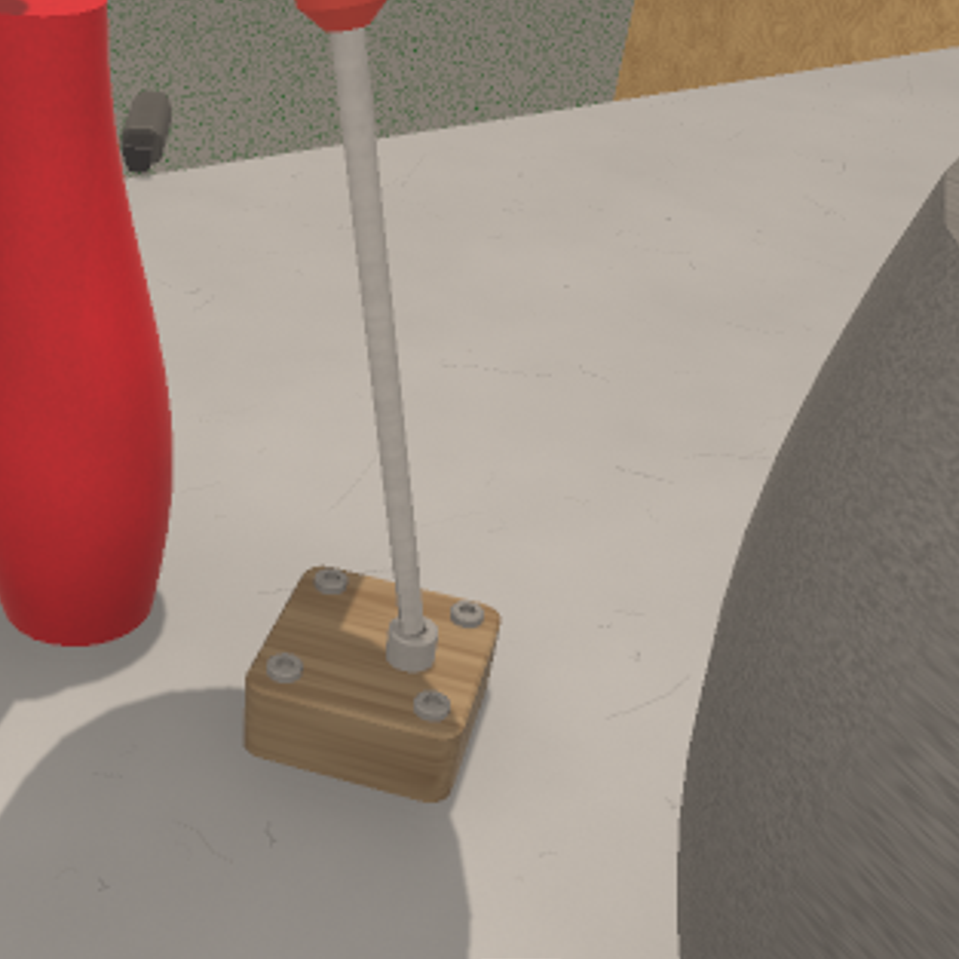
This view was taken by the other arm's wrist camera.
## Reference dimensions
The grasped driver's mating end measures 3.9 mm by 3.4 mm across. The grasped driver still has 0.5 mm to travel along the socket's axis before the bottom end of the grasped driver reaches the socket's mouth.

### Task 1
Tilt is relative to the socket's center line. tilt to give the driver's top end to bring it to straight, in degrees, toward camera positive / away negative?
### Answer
+2°

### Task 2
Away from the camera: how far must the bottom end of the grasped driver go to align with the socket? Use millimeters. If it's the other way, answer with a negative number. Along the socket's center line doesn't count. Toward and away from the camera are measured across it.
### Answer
+1

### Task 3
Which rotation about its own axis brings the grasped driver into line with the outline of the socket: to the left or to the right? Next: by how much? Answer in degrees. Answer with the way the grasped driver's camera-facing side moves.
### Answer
Unclear from this view: somewhere between 30 deg left and 16 deg right. A closer look or another angle would help.

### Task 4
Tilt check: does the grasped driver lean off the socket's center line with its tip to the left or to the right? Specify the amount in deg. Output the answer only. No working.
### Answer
right, 12 deg
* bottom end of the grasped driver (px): [412, 628]
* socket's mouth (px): [414, 627]
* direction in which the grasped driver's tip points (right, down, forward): [0.14, 0.77, 0.62]
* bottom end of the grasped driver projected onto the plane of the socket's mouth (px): [411, 631]
